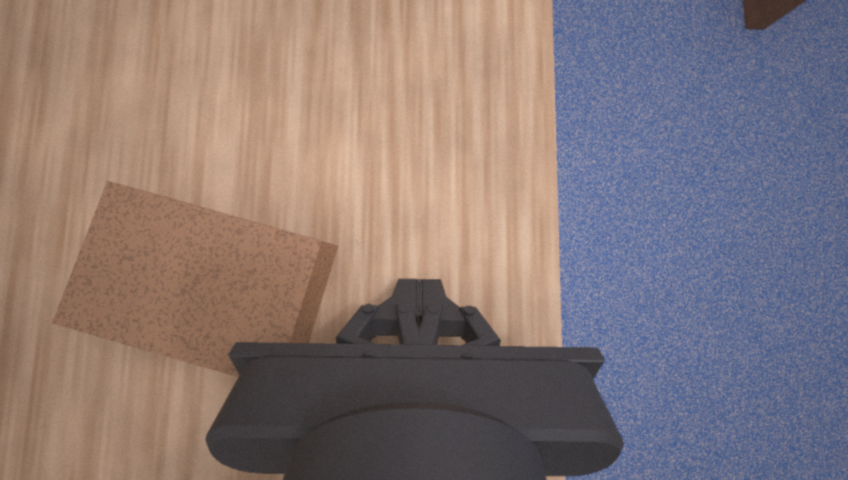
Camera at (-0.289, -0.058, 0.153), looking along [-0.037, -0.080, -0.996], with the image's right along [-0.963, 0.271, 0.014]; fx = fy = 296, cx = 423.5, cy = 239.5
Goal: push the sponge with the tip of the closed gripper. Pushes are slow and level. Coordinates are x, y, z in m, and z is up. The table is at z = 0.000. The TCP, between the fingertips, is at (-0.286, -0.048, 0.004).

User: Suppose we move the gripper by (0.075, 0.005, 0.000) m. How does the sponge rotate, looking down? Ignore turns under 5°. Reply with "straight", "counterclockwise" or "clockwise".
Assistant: clockwise

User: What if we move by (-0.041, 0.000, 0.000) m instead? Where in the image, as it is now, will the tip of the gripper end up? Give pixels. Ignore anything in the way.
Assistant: (497, 264)

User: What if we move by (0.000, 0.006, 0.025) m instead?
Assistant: (423, 304)
